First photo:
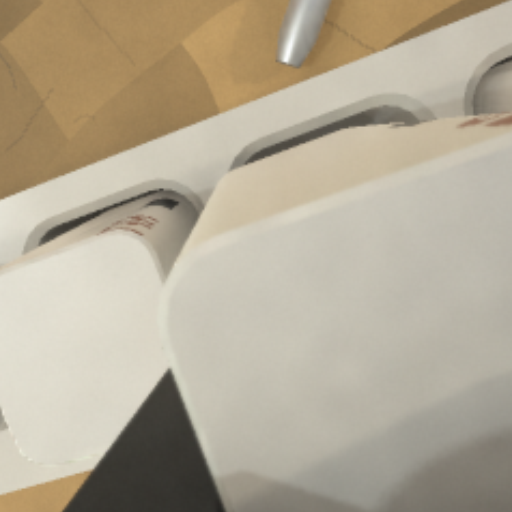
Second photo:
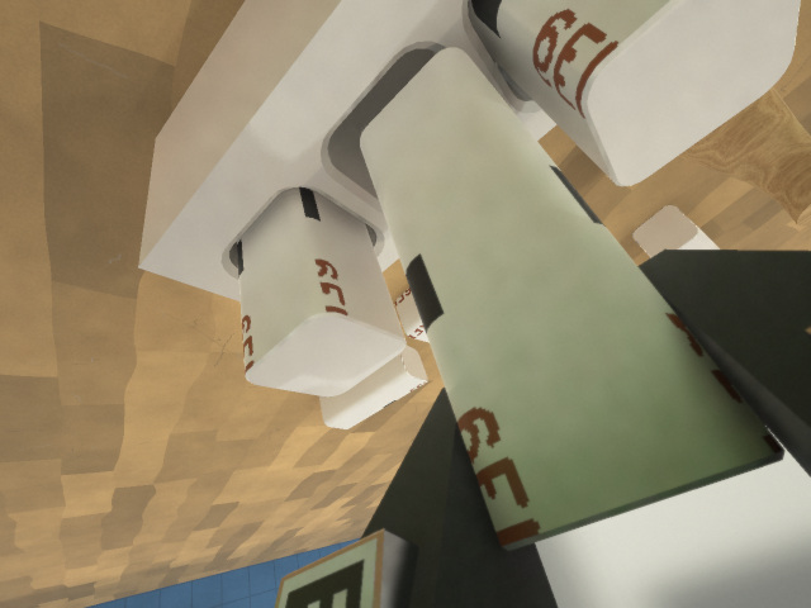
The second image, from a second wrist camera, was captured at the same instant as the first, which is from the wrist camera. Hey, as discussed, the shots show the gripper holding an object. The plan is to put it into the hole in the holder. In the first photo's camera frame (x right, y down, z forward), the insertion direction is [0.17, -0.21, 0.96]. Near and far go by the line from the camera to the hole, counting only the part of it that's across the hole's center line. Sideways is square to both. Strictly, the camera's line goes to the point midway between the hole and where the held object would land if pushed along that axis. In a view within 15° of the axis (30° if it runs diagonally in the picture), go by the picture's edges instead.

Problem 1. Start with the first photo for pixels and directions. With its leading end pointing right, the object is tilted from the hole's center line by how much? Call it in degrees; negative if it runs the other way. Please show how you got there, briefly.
Leading end at [314, 229]
50 mm back along its center line: [363, 293]
If it were straight, that would be at [349, 297]
The difference has a component of 13.8 px right
At about 9.81 px/mm, that's 13.8 / 9.81 = 1.4 mm
Its back end leans asin(1.4 / 50) = 2° that way, so its leading end points left
Final answer: -2

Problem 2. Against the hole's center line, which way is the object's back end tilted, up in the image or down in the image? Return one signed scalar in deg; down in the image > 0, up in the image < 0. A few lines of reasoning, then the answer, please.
Leading end at [314, 229]
50 mm back along its center line: [363, 293]
If it were straight, that would be at [349, 297]
The difference has a component of 4.9 px up in the image
At about 9.16 px/mm, that's 4.9 / 9.16 = 0.5 mm
Its back end leans asin(0.5 / 50) = 1° that way, so its leading end points down in the image
Final answer: -1

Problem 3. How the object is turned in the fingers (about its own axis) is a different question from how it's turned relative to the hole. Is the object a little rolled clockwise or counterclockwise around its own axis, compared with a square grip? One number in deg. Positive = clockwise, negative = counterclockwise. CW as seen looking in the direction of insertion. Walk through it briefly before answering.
Across its leading end, its midline runs from [237, 255] to [394, 201]
Square in the fingers, that would run from [237, 255] to [394, 201]
So it's rolled about 0°
Final answer: 0

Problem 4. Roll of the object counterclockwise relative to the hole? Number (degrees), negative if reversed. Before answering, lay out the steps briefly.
Across its leading end, its midline runs from [237, 255] to [394, 201]
Matched to the hole, that would run from [237, 255] to [394, 201]
So it's rolled about 0°
Final answer: 0
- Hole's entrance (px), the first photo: [348, 219]
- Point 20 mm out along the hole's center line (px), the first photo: [364, 236]
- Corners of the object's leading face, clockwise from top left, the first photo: [210, 181], [369, 122], [419, 277], [263, 327]
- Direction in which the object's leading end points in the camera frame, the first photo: [0.14, -0.20, 0.97]
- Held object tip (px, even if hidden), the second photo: [437, 135]
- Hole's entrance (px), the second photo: [414, 148]
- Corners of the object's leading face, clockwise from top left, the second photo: [452, 38], [514, 130], [427, 204], [353, 141]
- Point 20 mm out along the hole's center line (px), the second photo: [442, 198]
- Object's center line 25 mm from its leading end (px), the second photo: [475, 202]
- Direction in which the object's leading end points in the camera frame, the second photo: [-0.27, -0.79, 0.55]
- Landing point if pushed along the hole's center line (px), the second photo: [435, 131]
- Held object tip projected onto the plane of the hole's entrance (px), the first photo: [313, 227]

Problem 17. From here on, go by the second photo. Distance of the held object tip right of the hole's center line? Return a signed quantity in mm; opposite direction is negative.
+6.2

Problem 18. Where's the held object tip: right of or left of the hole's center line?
Right

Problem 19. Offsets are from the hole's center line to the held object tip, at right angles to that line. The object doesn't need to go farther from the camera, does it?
Yes, it does.

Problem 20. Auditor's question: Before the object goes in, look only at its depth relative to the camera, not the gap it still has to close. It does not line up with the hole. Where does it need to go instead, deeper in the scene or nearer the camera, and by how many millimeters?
Deeper in the scene, 0.6 mm
